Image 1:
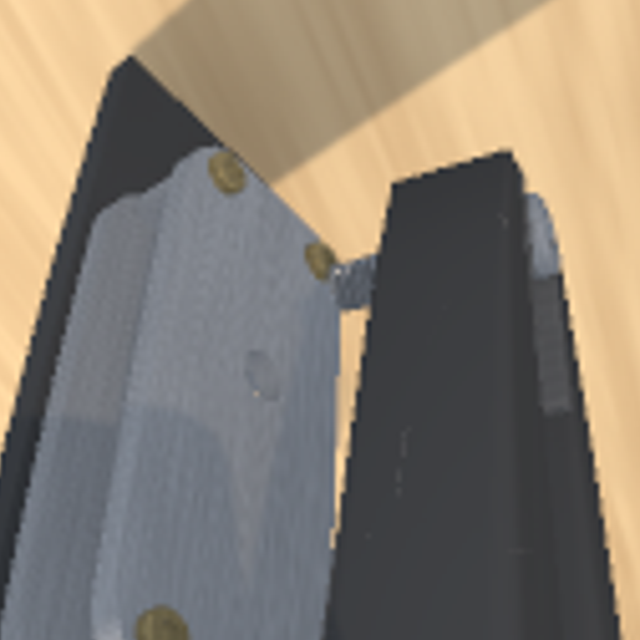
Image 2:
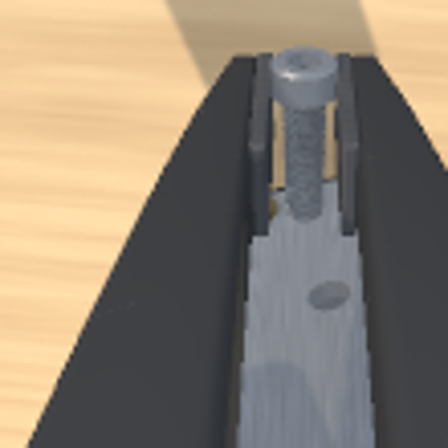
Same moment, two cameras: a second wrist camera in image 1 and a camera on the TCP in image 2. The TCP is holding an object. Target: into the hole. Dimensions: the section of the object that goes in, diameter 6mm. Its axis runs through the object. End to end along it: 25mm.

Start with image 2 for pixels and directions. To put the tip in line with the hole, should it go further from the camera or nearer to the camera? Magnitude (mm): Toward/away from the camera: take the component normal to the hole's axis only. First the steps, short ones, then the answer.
Image 2: tip at (304, 210), hole at (329, 295)
Image 1: tip at (338, 289), hole at (263, 375)
Let g be the gap along the axis, d the offset away from image 2's camera, and s the offset to the right in image 2
s ≈ 0.2 mm
In image 2 it looks 13.2 mm out along the axis: 0.76 g + 0.65 d = 13.2
In image 1 it looks -5.3 mm across the axis (down is positive): -0.79 d + 0.62 s = -5.3
Solving: g = 11.5 mm, d = 6.9 mm
So: nearer, 6.9 mm
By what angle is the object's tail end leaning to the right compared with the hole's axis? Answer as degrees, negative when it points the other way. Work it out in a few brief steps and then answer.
Tip at (304, 210)
20 mm back along its center line: (304, 94)
If it were straight, that would be at (270, 97)
The difference has a component of 32.7 px to the right
At about 7.2 px/mm, that's 32.7 / 7.2 = 4.5 mm
Its tail end leans asin(4.5 / 20) = 13° that way, so its tip points to the left
So: 13
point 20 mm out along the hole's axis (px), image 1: (403, 308)
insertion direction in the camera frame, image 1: [-0.82, 0.41, 0.40]
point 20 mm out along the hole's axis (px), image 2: (297, 190)
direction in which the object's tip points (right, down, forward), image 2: [-0.01, 0.86, 0.52]
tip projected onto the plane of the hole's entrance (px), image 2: (322, 268)
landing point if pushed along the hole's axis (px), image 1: (262, 327)
